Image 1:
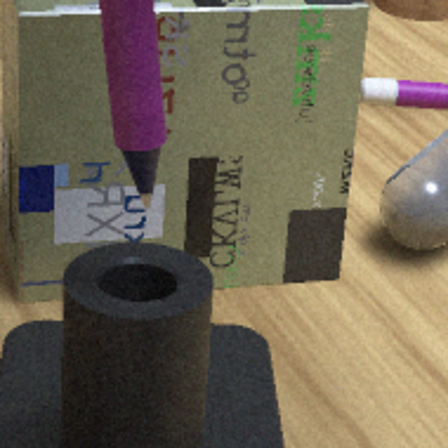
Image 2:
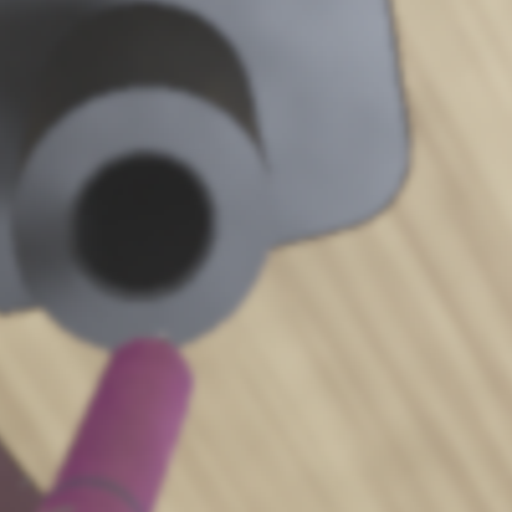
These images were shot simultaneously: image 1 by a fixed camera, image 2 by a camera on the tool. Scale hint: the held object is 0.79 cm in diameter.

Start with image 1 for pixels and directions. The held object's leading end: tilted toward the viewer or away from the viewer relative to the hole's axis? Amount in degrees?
Toward, 2°

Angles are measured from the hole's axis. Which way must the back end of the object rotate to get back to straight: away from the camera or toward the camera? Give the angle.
Toward the camera, 2°

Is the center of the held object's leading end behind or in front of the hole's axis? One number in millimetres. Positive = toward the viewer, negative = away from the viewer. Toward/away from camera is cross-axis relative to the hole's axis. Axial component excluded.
5.4

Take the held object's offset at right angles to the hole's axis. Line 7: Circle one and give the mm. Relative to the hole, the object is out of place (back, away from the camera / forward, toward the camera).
Forward, toward the camera, 5.4 mm

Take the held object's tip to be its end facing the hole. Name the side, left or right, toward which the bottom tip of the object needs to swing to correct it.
left

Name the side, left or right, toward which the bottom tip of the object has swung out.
right
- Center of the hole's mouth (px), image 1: (138, 278)
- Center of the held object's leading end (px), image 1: (147, 207)
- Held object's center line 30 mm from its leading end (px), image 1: (128, 22)
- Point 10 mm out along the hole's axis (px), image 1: (141, 224)
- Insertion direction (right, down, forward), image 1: [-0.07, 0.90, 0.44]
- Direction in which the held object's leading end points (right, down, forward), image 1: [0.07, 0.91, 0.40]
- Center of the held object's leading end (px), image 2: (163, 339)
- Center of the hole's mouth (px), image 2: (141, 227)
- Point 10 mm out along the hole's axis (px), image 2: (141, 260)
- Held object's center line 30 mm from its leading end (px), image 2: (113, 470)
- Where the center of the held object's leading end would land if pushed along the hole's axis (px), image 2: (162, 282)
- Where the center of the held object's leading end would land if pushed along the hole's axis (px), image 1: (143, 296)

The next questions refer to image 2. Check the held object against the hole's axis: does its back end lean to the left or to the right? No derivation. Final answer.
Left

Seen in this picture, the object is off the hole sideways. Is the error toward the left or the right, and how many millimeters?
Toward the right, 1.8 mm

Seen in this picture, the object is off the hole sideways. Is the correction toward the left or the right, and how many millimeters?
Toward the left, 1.8 mm
